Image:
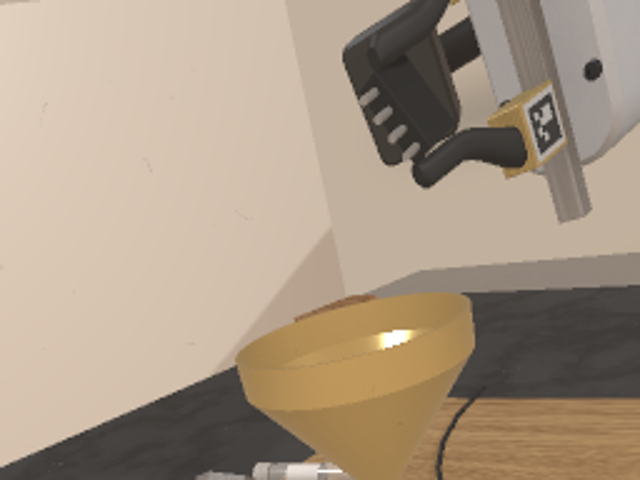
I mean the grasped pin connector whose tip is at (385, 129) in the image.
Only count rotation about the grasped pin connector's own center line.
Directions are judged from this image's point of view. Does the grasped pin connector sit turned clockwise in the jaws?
No

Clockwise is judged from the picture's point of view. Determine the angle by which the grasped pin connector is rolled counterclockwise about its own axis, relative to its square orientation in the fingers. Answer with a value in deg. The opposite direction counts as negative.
18.3
